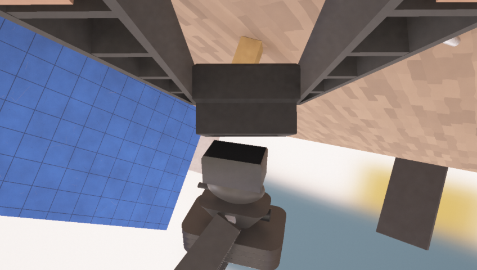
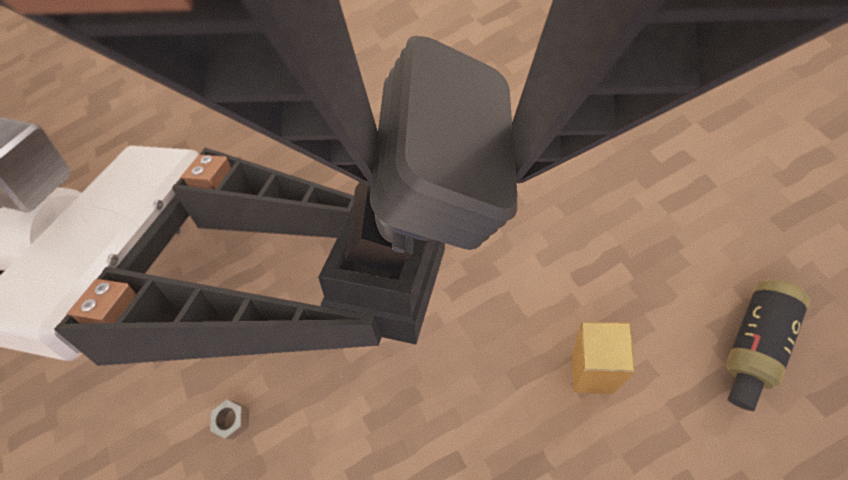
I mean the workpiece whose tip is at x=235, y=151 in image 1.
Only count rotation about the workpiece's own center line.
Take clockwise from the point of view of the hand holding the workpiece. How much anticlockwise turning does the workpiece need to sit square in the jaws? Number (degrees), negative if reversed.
2.4
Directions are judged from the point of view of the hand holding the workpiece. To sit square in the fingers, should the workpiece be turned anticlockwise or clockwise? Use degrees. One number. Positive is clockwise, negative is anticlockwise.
-2.4
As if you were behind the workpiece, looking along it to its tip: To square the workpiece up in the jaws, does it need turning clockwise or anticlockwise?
Anticlockwise
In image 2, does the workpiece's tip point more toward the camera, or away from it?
Away
